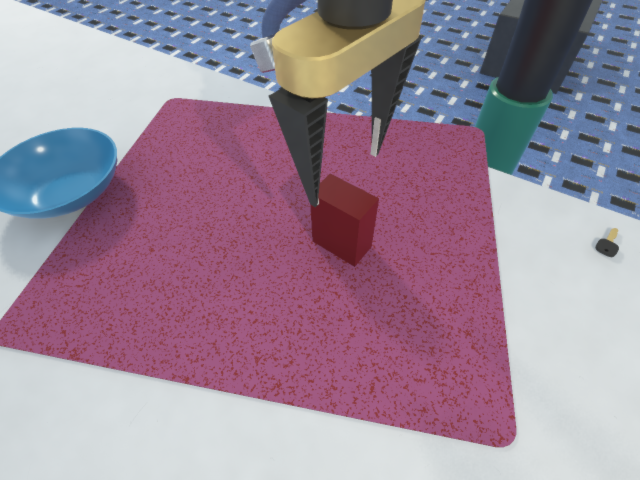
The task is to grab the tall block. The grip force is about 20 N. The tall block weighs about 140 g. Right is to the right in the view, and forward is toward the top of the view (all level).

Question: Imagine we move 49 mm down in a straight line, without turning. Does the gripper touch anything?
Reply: No
